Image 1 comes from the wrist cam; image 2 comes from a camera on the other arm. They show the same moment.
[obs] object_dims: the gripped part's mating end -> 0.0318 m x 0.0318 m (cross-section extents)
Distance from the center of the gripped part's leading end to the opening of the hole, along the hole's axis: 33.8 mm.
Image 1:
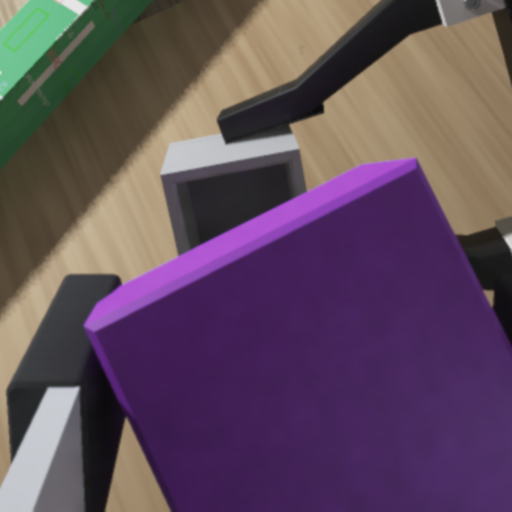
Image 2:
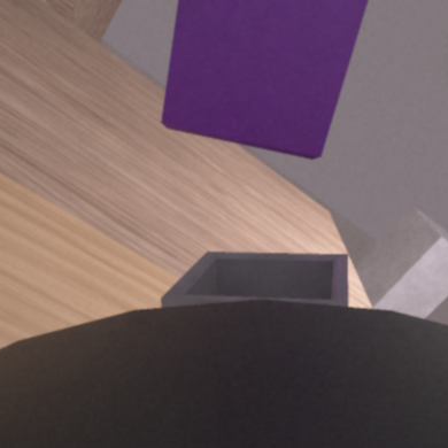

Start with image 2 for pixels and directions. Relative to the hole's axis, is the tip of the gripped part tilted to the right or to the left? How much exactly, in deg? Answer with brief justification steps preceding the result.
Tip at (238, 127)
20 mm back along its center line: (259, 28)
If it were straight, that would be at (235, 27)
The difference has a component of 24.3 px to the right
At about 4.86 px/mm, that's 24.3 / 4.86 = 5.0 mm
Its tail end leans asin(5.0 / 20) = 14° that way, so its tip points to the left
Answer: 14° left
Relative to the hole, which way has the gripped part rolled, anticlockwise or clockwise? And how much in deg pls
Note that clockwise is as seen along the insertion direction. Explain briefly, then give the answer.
Across its tip, its midline runs from (172, 113) to (302, 141)
Matched to the hole, that would run from (175, 110) to (302, 145)
So it's rolled about 14° anticlockwise
Answer: 14° anticlockwise
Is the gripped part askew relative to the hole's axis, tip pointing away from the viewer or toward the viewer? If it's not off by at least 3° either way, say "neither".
Away
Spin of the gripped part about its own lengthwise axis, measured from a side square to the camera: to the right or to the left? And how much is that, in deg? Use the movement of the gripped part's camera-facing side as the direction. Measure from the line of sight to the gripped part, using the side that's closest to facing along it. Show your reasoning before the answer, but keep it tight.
Across its tip, its midline runs from (172, 113) to (302, 141)
Square to the camera, that would run from (173, 111) to (302, 142)
So it's rolled about 5° to the right
Answer: 5° right
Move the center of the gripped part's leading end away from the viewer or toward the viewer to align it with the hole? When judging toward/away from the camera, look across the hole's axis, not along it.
Toward
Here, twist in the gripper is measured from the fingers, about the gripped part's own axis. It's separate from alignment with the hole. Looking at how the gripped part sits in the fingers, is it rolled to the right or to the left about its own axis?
Right
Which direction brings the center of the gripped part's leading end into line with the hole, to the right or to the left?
Right
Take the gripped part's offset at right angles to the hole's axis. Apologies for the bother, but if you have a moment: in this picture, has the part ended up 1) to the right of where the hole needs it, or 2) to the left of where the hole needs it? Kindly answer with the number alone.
2
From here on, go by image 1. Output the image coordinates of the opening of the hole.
(242, 227)
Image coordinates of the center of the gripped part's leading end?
(252, 299)
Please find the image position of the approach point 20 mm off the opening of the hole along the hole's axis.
(244, 255)
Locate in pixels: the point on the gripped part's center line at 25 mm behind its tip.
(266, 318)
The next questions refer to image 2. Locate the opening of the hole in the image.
(265, 273)
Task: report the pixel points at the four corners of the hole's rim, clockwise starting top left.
(216, 255), (334, 257), (330, 298), (181, 292)
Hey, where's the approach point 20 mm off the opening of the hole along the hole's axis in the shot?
(263, 189)
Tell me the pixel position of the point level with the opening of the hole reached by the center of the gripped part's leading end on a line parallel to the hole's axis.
(243, 273)
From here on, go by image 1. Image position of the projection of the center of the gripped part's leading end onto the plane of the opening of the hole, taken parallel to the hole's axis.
(247, 245)
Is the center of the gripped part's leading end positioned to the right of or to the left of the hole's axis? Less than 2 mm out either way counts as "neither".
neither
